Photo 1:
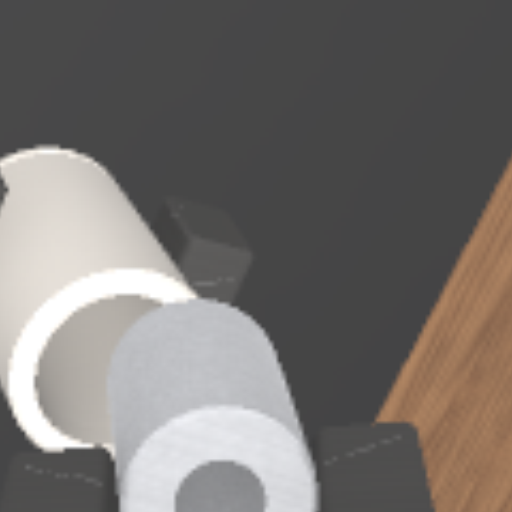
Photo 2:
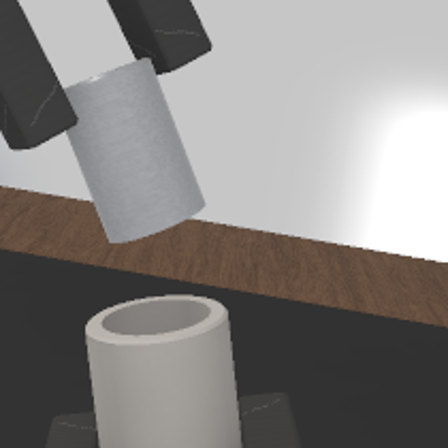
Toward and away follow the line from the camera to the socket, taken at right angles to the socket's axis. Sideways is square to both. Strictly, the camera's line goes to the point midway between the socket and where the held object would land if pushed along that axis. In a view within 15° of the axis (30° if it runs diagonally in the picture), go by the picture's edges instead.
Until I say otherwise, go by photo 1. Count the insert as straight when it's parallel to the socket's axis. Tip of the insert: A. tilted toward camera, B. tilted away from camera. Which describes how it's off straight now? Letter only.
B

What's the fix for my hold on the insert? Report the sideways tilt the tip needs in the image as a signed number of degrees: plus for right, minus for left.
-9°

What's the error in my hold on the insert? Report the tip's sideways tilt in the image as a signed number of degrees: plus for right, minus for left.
9°

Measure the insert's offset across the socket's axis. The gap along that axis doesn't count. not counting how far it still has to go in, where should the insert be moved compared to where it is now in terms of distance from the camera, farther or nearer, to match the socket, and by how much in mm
farther, 2 mm

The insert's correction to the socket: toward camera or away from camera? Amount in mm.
Away from camera, 2 mm.

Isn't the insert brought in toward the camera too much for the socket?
Yes

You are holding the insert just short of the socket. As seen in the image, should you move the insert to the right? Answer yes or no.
No

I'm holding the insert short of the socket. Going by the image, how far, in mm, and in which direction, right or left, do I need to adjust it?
5 mm, left
